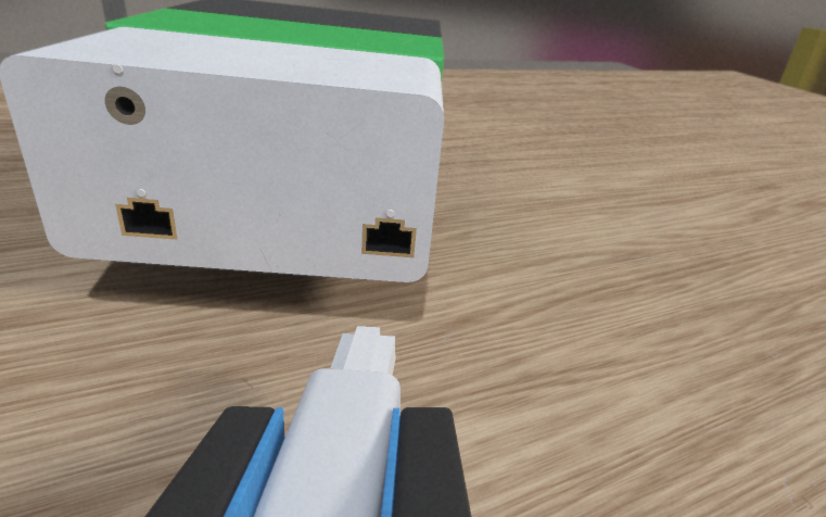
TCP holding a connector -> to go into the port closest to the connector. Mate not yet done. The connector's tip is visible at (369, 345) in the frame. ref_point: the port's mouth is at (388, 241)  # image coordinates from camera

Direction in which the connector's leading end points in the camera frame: [0.05, -0.44, 0.90]
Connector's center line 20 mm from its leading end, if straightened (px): (358, 419)
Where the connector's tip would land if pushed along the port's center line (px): (381, 265)
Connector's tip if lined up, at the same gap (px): (378, 317)

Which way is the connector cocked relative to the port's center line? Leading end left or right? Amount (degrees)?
5° right

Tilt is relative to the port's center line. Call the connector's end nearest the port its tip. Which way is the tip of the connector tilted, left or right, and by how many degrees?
Right, 5 degrees

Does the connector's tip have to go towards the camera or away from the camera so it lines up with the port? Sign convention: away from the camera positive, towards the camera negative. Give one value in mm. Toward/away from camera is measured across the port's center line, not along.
-8.2

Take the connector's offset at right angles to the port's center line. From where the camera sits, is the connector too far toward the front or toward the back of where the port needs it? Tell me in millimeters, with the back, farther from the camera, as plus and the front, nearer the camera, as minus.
+8.2 mm

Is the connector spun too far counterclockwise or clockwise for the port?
Counterclockwise

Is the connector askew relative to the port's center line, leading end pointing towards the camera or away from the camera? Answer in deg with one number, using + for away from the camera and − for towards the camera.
1

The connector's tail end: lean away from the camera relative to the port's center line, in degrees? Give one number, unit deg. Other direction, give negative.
-1
